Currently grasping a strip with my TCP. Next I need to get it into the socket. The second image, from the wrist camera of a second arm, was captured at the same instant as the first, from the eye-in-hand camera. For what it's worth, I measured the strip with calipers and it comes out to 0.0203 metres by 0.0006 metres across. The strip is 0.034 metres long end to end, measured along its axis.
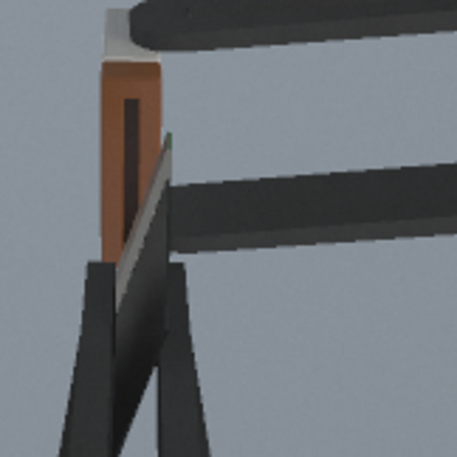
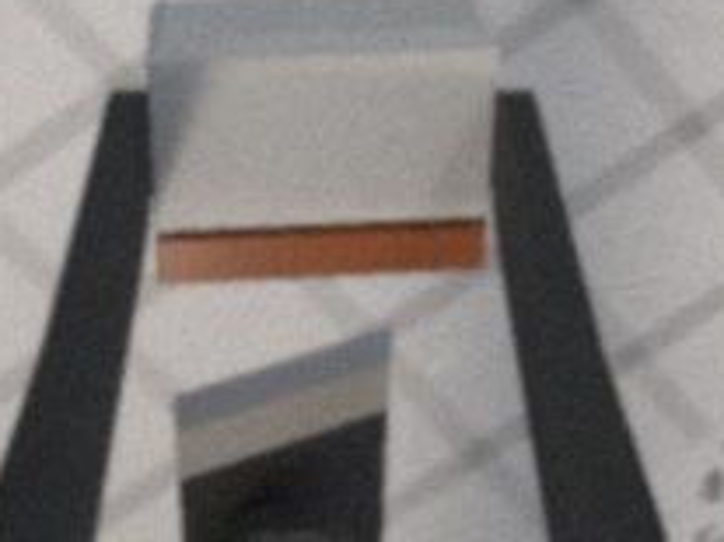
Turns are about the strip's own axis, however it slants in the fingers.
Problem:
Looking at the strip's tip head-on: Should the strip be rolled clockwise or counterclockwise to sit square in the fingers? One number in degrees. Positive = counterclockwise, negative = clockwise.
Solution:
-17

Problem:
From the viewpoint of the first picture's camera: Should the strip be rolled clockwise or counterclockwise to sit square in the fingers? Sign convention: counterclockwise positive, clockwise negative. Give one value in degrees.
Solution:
17

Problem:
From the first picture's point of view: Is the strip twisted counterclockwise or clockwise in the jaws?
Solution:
Clockwise

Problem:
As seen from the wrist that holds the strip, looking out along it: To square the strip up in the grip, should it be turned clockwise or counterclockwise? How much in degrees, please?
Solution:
Counterclockwise, 17°
